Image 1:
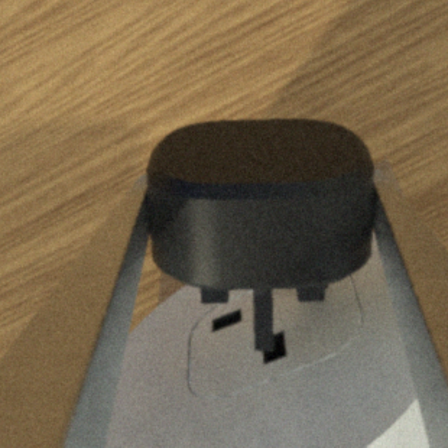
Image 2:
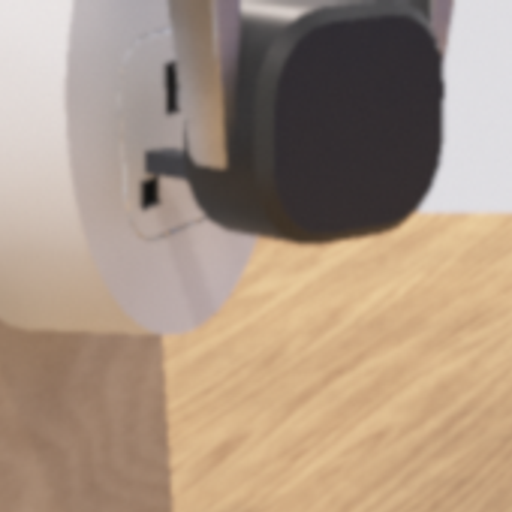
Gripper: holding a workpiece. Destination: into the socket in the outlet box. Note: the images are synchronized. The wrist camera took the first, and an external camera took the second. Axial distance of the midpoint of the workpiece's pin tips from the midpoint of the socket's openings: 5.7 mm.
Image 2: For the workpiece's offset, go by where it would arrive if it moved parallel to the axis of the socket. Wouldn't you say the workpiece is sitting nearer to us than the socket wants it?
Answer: Yes
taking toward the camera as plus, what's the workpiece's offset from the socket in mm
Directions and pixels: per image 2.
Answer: +0.9 mm
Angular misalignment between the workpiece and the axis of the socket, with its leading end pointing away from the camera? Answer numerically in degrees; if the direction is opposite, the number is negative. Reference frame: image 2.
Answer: +21
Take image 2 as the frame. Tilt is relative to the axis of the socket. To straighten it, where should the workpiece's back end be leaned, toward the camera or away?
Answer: It should be leaned away from the camera.
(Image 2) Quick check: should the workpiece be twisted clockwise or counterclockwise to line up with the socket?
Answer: counterclockwise
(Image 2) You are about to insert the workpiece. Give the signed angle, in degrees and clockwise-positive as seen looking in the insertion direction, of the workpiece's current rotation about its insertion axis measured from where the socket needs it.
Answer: +2°
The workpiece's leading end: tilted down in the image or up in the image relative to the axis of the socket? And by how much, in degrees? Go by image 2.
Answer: 5° up
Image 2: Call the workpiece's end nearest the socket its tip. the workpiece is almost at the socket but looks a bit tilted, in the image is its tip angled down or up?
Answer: its tip is angled up.
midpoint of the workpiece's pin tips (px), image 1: (263, 321)
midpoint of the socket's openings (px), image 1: (271, 327)
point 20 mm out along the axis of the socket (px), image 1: (237, 257)
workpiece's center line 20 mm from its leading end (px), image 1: (261, 240)
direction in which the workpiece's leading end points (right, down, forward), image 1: [0.02, 0.95, 0.31]
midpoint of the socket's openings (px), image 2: (174, 129)
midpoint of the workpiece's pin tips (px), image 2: (200, 100)
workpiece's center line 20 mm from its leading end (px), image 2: (277, 111)
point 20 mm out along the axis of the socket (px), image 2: (274, 131)
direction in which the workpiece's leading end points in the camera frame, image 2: [-0.66, -0.26, 0.71]
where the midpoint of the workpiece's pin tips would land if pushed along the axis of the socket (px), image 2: (172, 99)
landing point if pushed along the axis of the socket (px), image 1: (273, 341)
